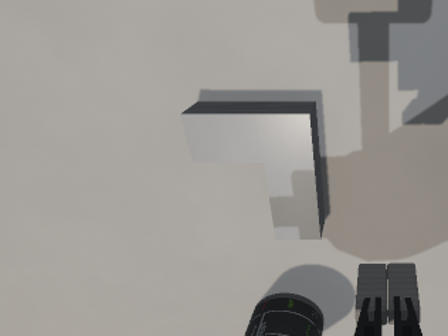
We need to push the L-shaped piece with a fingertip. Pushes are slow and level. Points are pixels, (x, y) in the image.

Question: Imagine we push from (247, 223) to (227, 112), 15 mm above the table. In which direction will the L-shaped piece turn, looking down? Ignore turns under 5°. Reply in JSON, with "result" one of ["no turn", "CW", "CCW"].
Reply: {"result": "CW"}
